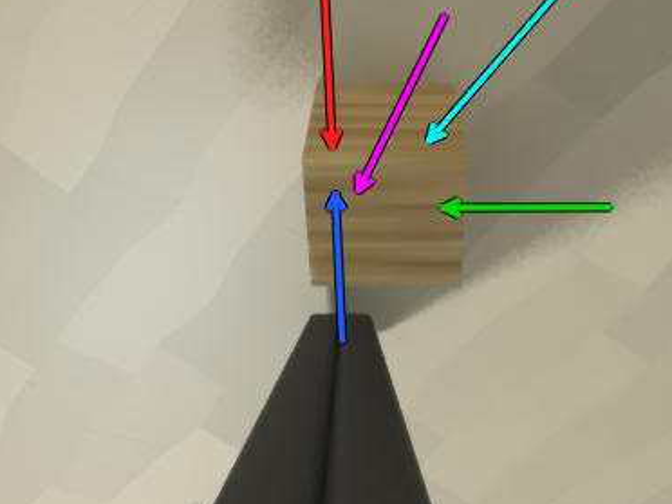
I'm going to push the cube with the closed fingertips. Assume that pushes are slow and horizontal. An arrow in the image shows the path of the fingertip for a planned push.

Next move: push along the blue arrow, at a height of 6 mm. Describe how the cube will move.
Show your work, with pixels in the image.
The push goes from (342, 340) to (335, 193).
In the image, it goes mostly up.
The center of mass is at (385, 180). Projected to the push's height, it's at (385, 159).
The push's line passes left of the center of mass.
Pushing up, left of the center of mass, turns it clockwise.
Answer: It slides, and turns clockwise by about 10° (seen from above).
